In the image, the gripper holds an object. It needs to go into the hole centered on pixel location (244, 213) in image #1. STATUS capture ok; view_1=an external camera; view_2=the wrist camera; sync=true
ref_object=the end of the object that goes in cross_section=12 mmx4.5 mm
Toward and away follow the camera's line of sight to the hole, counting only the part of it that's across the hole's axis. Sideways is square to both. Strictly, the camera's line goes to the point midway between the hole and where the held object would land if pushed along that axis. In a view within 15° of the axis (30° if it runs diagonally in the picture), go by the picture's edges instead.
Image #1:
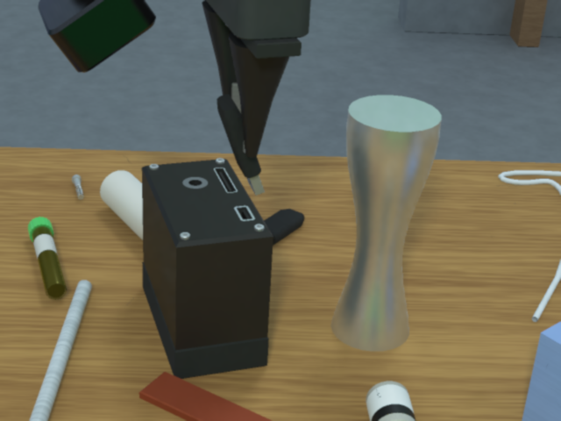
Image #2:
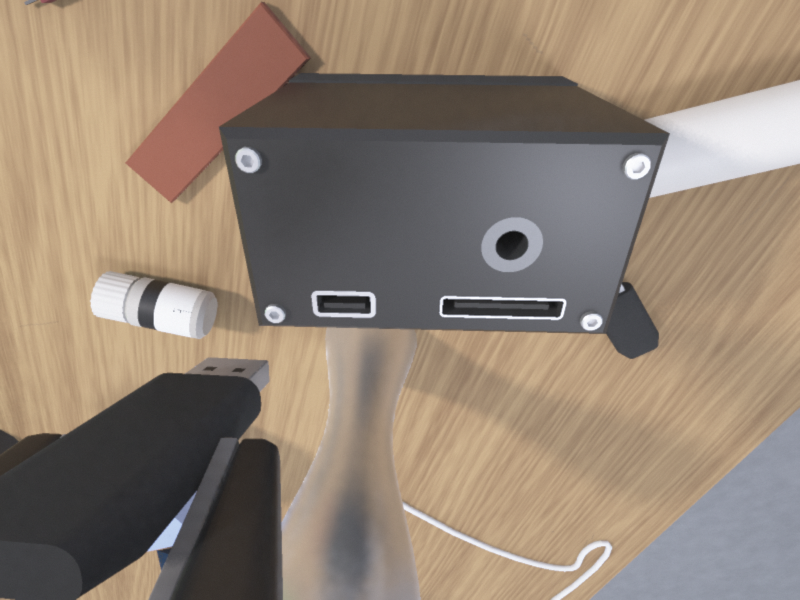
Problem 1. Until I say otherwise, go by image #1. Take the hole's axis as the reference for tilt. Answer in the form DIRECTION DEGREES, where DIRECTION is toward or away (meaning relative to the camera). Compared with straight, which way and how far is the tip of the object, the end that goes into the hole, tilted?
away 9.5
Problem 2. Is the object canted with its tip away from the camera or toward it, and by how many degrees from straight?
Tip away from the camera, 9.5°
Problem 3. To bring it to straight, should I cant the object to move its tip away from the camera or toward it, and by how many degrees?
Tip toward the camera, 9.5°
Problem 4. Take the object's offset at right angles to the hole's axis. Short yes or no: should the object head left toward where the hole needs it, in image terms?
Yes
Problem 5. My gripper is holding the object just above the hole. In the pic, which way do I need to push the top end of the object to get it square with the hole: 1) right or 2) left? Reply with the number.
1
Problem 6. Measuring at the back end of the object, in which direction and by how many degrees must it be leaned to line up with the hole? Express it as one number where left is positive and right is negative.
-18.2°
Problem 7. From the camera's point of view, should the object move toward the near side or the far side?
Toward the far side.
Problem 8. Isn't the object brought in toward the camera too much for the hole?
Yes
